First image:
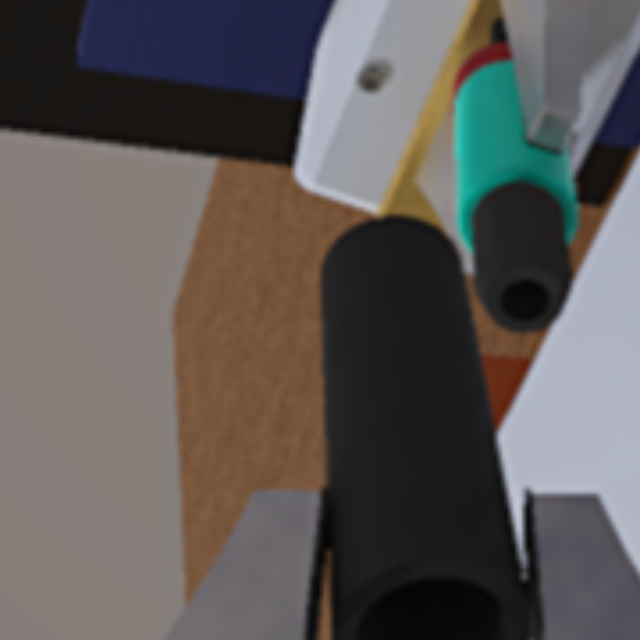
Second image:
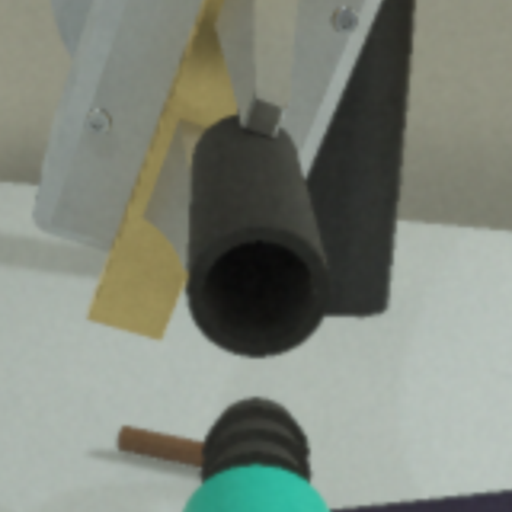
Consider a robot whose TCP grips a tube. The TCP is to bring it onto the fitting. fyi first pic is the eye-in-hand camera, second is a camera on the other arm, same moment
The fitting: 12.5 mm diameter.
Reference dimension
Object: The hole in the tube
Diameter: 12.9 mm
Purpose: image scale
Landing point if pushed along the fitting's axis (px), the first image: (392, 259)
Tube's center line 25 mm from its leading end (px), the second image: (251, 222)
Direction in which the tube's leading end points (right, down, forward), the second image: [0.04, 0.31, -0.95]
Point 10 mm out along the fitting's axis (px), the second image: (255, 387)
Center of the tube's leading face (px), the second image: (259, 292)
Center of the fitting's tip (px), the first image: (525, 300)
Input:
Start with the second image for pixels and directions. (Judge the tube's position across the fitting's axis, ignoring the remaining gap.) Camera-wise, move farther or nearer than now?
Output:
Farther
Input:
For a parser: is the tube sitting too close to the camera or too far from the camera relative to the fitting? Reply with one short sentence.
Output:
It is too close to the camera.
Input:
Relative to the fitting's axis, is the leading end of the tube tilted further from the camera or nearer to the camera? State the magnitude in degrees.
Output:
5° nearer
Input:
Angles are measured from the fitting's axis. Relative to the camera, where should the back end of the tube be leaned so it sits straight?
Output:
Toward the camera
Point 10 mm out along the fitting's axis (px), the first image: (530, 353)
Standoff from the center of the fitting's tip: 3.1 mm
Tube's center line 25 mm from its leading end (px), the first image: (408, 418)
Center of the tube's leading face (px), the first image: (392, 274)
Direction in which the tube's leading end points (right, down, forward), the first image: [-0.10, -0.44, 0.89]
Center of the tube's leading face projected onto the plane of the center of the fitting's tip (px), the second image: (259, 305)
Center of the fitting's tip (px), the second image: (255, 432)
